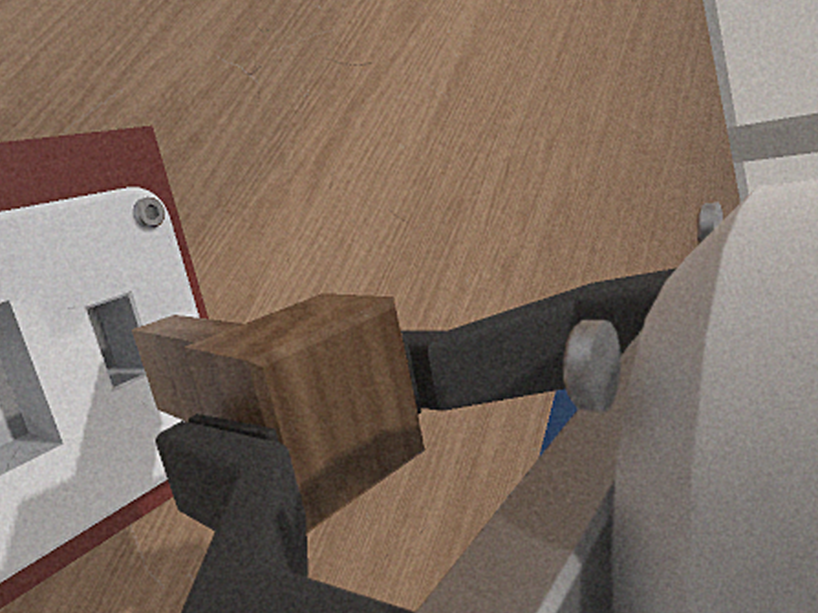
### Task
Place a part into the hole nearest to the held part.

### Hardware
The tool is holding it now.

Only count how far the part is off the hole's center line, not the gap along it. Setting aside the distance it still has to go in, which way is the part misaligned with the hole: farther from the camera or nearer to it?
Farther
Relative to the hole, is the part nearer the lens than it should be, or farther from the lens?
Farther
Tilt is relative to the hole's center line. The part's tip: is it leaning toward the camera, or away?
away
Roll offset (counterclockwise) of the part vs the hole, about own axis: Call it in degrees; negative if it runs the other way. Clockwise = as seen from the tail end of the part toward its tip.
0
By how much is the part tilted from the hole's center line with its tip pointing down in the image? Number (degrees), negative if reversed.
-4
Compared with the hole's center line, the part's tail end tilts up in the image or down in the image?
Down
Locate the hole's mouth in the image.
(122, 340)
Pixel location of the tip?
(164, 361)
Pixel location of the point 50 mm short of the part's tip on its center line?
(333, 407)
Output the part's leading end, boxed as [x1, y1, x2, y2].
[134, 319, 192, 404]
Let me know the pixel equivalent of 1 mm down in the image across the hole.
5.2
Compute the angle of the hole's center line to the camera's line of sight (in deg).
28°
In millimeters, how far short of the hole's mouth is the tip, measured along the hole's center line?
11 mm
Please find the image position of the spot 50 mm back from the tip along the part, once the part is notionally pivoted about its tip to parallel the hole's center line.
(375, 383)
